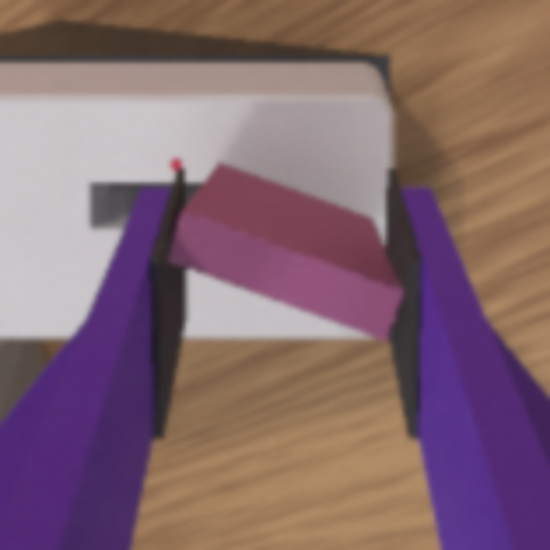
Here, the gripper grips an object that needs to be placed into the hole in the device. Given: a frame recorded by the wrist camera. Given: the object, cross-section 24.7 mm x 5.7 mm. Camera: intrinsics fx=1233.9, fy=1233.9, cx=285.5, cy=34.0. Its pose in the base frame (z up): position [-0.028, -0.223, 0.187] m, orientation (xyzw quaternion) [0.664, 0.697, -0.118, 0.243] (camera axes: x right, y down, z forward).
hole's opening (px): (177, 206)
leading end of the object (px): (289, 207)
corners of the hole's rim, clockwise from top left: (88, 181), (264, 181), (264, 230), (90, 230)
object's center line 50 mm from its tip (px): (285, 264)
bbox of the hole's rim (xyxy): [88, 181, 264, 230]
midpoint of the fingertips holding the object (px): (286, 242)
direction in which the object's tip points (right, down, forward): [0.01, 0.01, 1.00]
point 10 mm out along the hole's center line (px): (171, 228)
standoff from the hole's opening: 2.4 mm
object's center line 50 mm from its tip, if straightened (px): (290, 350)
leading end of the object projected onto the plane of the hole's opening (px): (289, 202)
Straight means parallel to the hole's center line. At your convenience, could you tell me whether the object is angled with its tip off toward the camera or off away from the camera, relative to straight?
Away
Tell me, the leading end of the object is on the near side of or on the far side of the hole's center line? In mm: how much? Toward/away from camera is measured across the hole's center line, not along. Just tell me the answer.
near side, 2.9 mm
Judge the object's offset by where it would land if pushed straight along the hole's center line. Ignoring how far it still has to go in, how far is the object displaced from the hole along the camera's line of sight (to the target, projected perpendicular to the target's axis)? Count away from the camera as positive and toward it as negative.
-2.9 mm
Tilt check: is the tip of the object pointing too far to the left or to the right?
right
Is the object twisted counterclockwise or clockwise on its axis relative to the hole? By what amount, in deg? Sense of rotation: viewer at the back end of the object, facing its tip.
clockwise, 20 degrees
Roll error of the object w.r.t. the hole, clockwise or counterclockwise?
clockwise
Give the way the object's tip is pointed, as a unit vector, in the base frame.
[0.20, -0.48, -0.86]
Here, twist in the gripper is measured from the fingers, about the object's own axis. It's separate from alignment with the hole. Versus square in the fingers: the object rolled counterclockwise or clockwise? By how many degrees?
clockwise, 20 degrees
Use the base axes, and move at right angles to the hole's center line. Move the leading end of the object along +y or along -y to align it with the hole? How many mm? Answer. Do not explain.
-y, 14.9 mm
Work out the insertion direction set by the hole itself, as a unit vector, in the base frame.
[0.00, -0.50, -0.87]
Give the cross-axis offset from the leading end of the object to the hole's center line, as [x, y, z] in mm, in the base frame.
[0.6, -14.9, 8.5]
